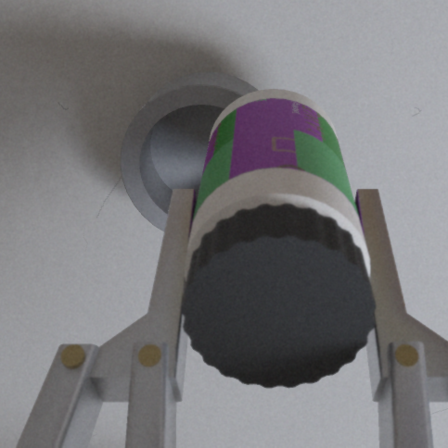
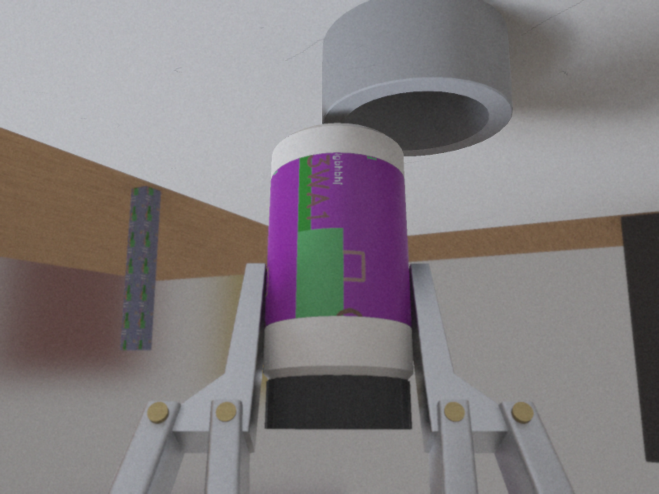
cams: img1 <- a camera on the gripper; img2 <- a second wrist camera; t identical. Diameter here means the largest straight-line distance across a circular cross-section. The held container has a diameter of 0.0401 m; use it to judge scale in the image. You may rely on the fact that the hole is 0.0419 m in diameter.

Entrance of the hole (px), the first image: (203, 167)
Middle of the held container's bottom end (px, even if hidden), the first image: (273, 147)
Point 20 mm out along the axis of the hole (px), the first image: (196, 188)
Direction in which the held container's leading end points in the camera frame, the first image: [0.00, -0.45, 0.89]
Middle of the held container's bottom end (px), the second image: (337, 154)
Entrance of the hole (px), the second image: (415, 124)
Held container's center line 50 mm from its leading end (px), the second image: (337, 315)
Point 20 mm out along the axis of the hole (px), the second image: (417, 189)
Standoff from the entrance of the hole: 6.2 mm
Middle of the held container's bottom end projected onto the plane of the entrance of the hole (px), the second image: (337, 135)
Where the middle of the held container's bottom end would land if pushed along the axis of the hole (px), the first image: (273, 142)
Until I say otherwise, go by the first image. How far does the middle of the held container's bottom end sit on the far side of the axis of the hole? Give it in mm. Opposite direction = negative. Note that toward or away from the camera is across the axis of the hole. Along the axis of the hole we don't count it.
-12.0
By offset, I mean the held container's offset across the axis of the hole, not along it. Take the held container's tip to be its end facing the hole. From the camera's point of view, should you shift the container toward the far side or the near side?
The far side
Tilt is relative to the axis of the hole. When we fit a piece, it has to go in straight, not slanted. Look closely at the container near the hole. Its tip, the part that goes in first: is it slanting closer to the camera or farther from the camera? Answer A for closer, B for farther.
A
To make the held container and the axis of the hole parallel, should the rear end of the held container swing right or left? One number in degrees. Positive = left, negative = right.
1
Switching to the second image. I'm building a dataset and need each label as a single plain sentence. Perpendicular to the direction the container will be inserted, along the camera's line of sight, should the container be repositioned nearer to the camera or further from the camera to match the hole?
It should be repositioned nearer to the camera.
